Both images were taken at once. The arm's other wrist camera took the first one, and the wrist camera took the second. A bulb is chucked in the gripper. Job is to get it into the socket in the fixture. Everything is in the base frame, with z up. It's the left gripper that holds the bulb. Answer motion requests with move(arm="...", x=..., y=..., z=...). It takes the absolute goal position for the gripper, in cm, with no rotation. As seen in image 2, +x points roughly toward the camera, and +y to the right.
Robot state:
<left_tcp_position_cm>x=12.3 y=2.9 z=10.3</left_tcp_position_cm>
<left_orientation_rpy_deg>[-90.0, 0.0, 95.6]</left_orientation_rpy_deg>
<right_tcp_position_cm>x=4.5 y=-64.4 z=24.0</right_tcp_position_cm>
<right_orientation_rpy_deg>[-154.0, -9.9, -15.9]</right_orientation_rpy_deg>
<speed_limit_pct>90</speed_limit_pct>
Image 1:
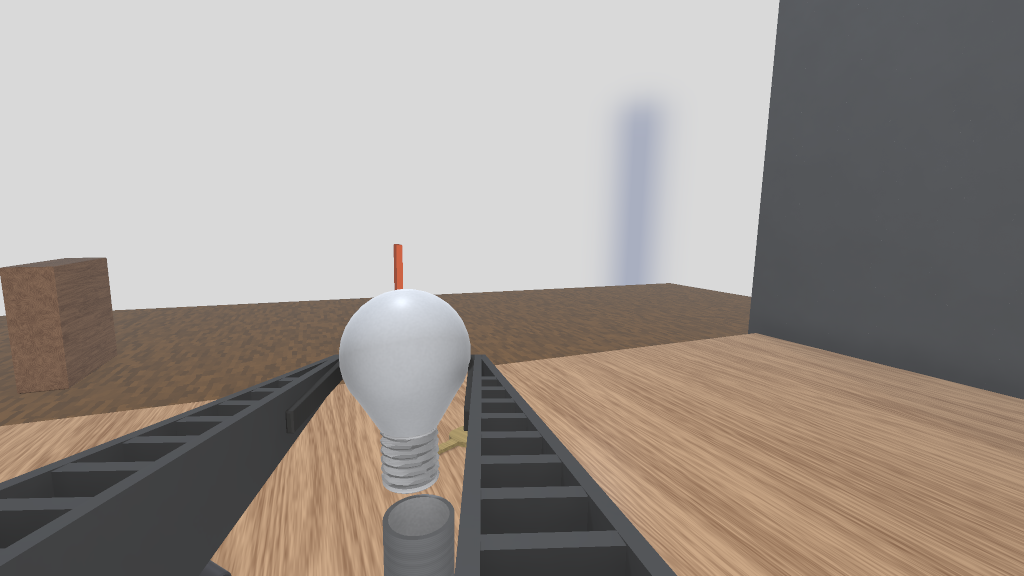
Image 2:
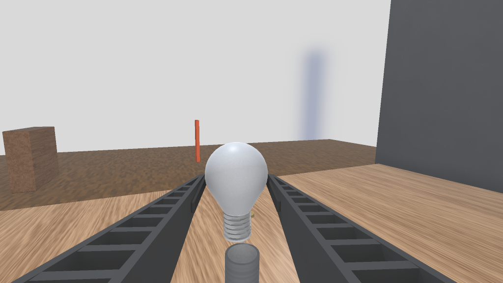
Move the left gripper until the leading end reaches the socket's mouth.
move(arm="left", x=12.7, y=3.2, z=9.4)
